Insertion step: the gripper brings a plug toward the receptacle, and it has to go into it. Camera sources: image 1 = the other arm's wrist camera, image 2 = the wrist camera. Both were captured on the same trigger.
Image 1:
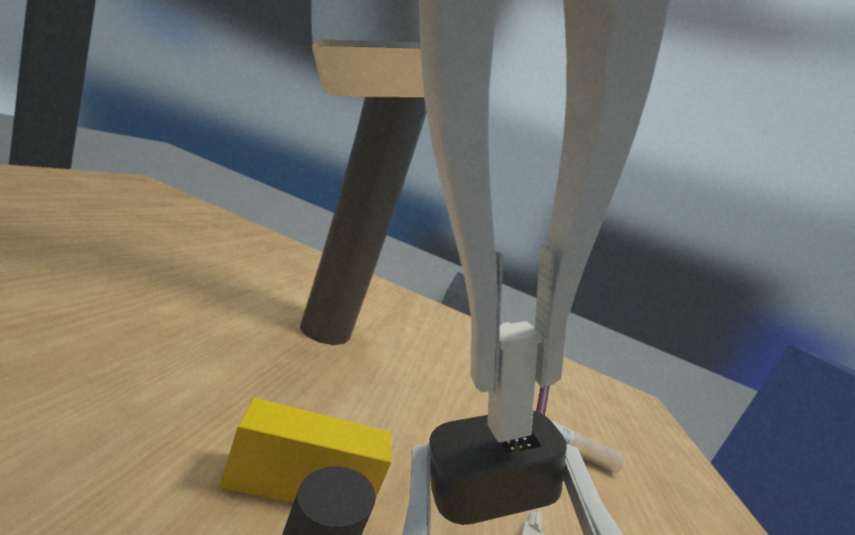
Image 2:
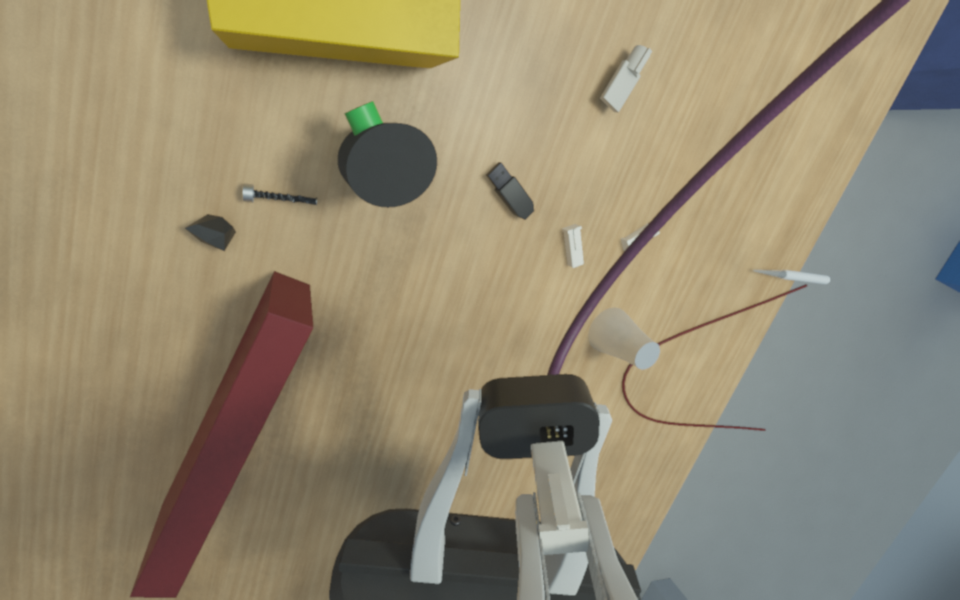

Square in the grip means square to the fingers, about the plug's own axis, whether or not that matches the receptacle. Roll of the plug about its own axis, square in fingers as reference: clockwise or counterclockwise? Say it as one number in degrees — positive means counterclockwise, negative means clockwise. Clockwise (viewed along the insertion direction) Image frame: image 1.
8
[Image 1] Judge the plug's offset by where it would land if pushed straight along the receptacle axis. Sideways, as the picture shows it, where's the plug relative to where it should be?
Too far left
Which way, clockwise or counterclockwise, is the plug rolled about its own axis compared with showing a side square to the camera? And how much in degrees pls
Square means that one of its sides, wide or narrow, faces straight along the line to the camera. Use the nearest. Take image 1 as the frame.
Counterclockwise, 29 degrees
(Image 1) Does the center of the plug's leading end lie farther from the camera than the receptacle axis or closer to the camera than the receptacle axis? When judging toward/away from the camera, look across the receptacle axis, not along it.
Closer
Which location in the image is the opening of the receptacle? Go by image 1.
(517, 439)
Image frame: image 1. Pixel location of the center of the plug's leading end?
(508, 429)
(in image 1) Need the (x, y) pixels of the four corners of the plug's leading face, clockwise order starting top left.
(486, 424), (518, 417), (532, 435), (498, 443)
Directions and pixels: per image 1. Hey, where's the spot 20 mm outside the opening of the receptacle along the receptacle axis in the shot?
(521, 377)
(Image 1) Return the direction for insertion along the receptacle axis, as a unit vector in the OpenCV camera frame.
[0.02, 0.95, 0.30]
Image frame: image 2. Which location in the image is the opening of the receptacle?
(556, 436)
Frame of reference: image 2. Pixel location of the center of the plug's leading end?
(547, 451)
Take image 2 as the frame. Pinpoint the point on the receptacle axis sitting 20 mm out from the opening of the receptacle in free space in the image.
(568, 487)
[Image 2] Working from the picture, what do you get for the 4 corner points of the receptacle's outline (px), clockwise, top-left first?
(539, 426), (573, 424), (573, 445), (540, 447)
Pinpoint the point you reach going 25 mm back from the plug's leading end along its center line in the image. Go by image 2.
(561, 524)
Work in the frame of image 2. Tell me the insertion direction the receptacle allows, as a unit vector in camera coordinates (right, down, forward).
[0.01, -0.39, 0.92]
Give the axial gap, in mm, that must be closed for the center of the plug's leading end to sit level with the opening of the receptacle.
5.0 mm
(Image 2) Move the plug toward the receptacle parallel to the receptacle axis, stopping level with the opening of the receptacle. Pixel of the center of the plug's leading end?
(545, 440)
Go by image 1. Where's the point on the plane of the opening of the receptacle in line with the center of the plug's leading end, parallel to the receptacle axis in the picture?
(508, 444)
